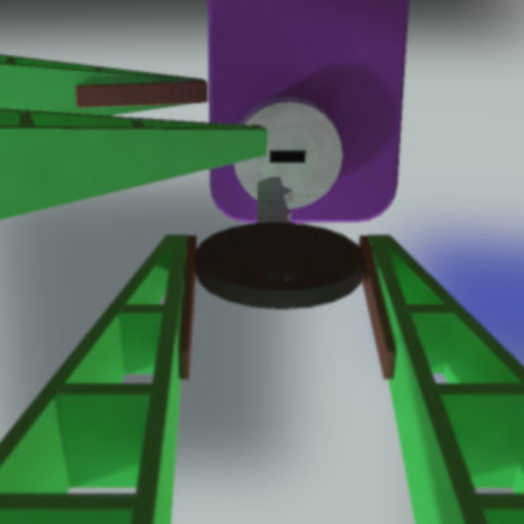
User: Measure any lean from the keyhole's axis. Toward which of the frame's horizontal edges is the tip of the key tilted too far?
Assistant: Toward the top edge

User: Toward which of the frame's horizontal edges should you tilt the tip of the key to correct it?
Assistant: Toward the bottom edge

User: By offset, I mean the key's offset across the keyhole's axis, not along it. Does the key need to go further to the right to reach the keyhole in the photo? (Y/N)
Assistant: Y
